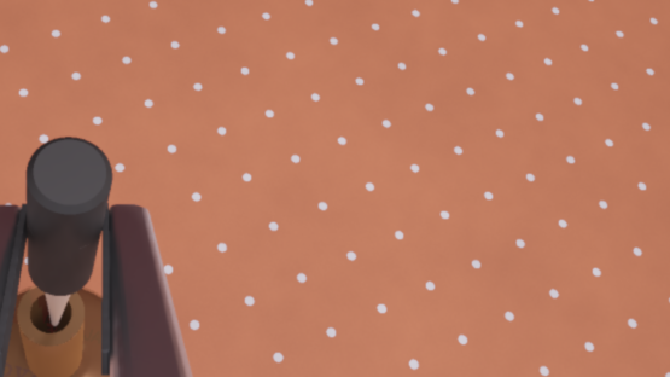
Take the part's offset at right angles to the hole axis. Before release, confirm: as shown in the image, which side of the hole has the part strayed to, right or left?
Right
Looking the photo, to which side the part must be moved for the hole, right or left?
Left
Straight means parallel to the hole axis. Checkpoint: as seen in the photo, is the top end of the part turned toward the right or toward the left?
right
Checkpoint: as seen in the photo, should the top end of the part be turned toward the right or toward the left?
left
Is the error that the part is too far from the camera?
No
